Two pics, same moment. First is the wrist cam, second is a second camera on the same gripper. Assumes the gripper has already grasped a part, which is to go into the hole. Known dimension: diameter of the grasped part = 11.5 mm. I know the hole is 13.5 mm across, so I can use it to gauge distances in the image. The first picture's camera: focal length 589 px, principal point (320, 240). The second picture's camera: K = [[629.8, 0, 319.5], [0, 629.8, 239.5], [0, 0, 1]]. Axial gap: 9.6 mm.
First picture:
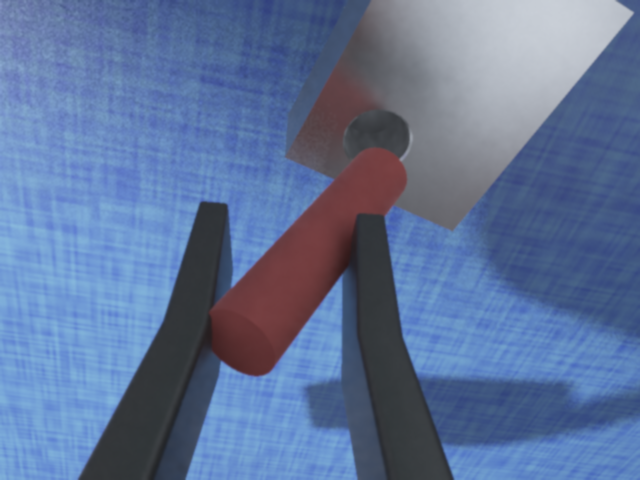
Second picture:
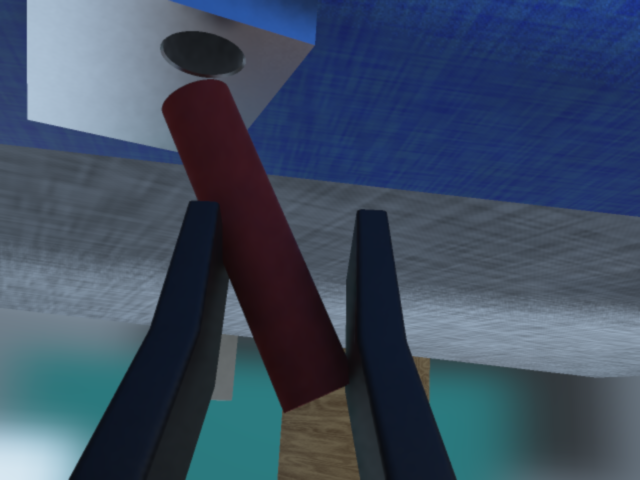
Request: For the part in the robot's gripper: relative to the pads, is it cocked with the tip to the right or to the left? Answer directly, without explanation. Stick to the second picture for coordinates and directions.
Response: left
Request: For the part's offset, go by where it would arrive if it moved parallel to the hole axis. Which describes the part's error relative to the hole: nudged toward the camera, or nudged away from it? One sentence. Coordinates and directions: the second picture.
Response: It's nudged toward the camera.
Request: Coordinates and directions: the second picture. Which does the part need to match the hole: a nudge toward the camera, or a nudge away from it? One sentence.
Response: It needs a nudge away from the camera.
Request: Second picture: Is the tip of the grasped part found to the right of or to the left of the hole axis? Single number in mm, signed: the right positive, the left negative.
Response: -0.3
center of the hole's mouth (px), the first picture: (377, 141)
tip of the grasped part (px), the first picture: (379, 174)
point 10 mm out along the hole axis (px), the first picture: (381, 166)
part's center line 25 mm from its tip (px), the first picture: (323, 241)
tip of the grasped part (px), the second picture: (195, 100)
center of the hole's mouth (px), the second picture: (203, 56)
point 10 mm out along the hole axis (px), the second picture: (196, 109)
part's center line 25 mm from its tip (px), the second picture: (253, 236)
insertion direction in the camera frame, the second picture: [0.06, -0.96, 0.28]
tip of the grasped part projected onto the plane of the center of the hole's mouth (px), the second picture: (202, 49)
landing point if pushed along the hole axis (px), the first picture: (375, 150)
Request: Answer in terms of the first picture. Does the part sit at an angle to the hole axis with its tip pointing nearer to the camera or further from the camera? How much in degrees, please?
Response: 9° further
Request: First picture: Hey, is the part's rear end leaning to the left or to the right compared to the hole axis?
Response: left
